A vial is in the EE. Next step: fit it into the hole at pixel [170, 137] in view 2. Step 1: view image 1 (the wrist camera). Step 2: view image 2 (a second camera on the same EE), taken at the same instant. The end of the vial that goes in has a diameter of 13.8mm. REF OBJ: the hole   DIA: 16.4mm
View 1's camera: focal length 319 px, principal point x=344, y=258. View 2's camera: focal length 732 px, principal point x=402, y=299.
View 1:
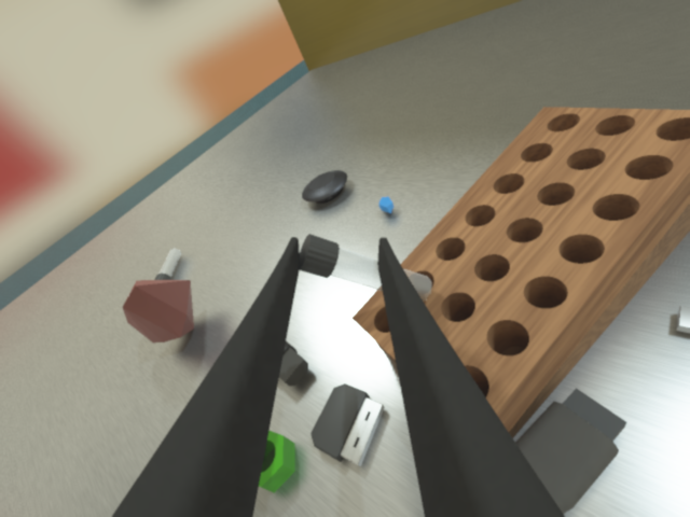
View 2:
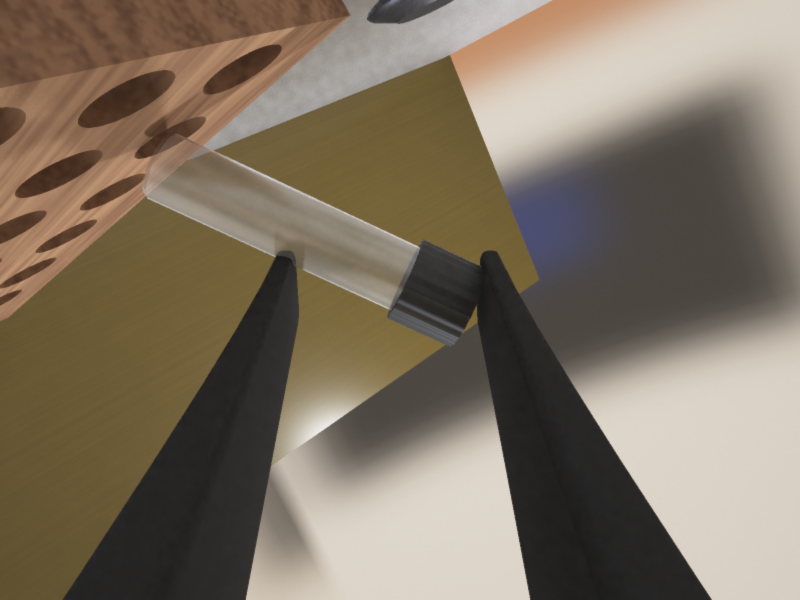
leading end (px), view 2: x=158, y=164
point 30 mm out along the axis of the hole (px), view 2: x=249, y=264
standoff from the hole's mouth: 5.0 mm
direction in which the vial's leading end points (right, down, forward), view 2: [-0.91, -0.42, -0.08]
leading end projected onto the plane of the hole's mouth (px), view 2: x=144, y=141
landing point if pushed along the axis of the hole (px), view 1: x=427, y=294
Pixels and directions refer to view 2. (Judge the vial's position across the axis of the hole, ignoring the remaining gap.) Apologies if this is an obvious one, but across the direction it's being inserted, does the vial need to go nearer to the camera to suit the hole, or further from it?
further
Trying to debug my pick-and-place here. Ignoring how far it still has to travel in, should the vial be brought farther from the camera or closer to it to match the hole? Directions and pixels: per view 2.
Farther
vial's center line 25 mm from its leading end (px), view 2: x=277, y=219
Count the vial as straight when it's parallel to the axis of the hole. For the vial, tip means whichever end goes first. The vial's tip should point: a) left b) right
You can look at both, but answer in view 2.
b
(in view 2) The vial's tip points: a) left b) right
a
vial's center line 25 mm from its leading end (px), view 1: x=382, y=276
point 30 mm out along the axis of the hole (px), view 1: x=398, y=250
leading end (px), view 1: x=424, y=289
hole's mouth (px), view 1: x=419, y=283
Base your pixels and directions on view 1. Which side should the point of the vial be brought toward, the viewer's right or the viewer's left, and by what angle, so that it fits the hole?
The viewer's left, 32.4°
